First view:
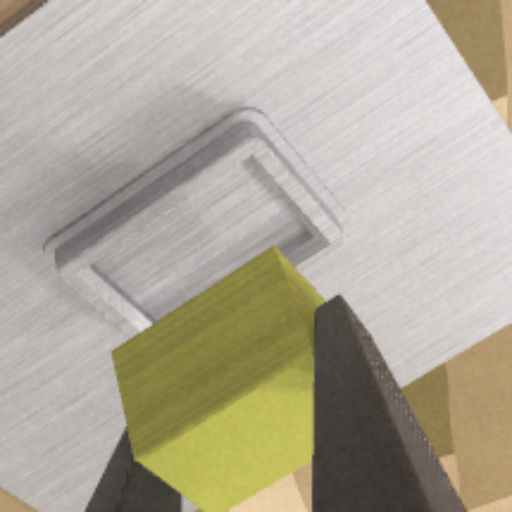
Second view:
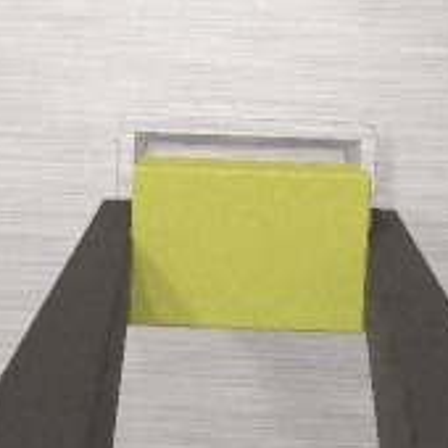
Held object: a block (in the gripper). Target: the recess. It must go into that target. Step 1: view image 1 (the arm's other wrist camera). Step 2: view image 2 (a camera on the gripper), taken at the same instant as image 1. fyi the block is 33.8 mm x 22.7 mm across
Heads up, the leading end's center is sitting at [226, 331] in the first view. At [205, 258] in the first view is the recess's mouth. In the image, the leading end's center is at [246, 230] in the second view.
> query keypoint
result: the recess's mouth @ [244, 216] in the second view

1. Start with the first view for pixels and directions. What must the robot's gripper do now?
It's lined up and straight, so push it straight in.
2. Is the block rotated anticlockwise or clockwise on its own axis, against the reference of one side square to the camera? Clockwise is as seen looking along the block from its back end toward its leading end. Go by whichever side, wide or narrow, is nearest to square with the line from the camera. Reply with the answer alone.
Anticlockwise
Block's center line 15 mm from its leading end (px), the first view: [246, 394]
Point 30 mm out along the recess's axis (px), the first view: [240, 374]
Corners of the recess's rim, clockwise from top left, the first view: [89, 274], [248, 166], [317, 243], [165, 340]
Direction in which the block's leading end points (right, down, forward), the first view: [-0.21, -0.68, 0.70]
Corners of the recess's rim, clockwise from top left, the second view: [145, 143], [349, 151], [343, 289], [140, 282]
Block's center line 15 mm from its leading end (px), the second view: [248, 242]
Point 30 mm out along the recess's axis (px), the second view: [247, 237]
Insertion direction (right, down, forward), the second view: [0.01, -0.06, 1.00]
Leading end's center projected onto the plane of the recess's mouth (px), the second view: [245, 217]
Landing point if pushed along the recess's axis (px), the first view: [204, 258]
